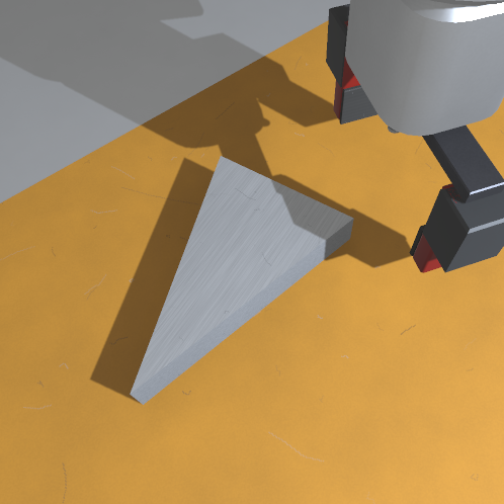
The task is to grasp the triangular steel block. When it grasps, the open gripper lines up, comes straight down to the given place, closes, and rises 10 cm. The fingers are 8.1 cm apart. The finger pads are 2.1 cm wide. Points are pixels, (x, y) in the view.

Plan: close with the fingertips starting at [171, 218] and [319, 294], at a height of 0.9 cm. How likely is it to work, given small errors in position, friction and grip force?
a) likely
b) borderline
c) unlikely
a
